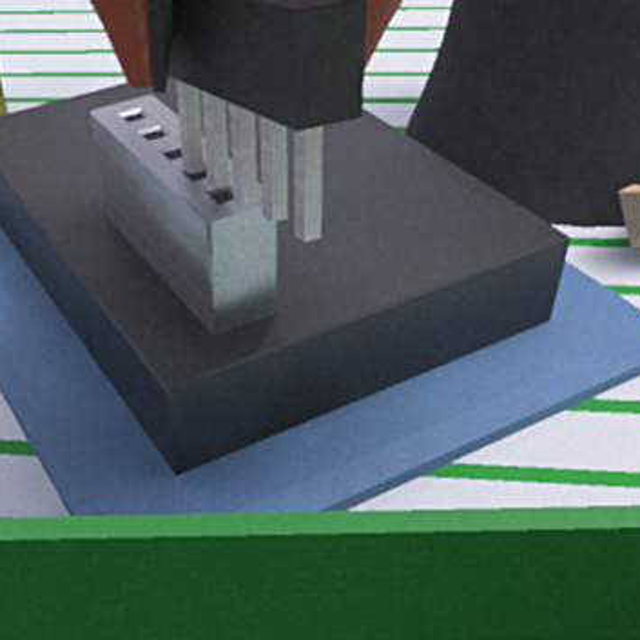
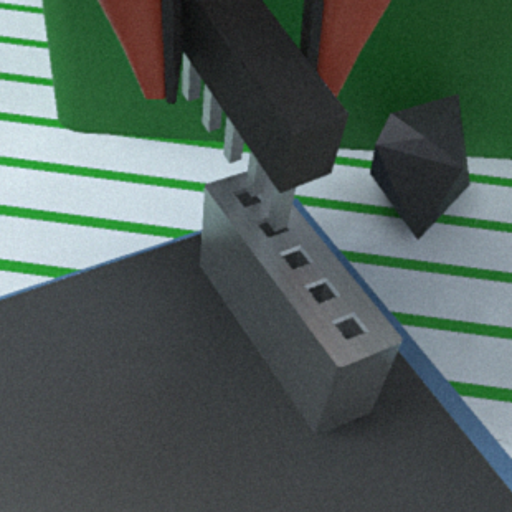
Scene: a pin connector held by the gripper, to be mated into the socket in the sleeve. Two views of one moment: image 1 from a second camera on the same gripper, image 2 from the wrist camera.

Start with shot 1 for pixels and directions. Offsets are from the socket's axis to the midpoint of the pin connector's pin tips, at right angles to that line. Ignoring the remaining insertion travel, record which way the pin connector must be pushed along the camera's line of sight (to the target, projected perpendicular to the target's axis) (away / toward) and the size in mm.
Away, 21 mm
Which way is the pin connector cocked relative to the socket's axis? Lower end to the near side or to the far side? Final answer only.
Near side
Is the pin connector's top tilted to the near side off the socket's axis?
No
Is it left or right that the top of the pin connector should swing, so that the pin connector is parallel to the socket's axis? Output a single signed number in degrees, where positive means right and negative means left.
0
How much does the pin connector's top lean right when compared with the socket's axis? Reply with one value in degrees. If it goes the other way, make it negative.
0
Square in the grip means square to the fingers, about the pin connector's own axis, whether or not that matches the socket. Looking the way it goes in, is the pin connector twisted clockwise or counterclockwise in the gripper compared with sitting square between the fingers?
It's twisted counterclockwise in the gripper.
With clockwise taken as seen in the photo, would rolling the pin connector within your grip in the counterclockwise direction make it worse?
Yes
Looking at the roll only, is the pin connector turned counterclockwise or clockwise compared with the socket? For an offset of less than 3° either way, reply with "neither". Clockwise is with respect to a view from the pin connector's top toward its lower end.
neither
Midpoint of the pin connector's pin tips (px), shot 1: [245, 200]
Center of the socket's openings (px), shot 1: [176, 151]
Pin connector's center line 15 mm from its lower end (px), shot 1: [241, 87]
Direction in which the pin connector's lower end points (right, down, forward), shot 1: [0.06, 0.82, 0.57]
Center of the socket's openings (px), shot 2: [296, 257]
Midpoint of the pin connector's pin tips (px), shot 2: [232, 156]
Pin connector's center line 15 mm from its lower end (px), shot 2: [240, 90]
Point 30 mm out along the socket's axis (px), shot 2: [330, 95]
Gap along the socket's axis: 0.3 cm
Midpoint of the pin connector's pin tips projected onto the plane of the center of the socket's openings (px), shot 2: [231, 169]
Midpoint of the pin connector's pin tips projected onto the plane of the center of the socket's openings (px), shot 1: [245, 217]
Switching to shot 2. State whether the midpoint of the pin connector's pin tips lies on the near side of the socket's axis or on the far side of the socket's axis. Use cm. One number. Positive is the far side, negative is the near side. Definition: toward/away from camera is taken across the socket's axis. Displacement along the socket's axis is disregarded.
1.9
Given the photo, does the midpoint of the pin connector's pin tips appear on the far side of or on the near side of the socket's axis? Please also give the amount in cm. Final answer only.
Far side, 1.9 cm
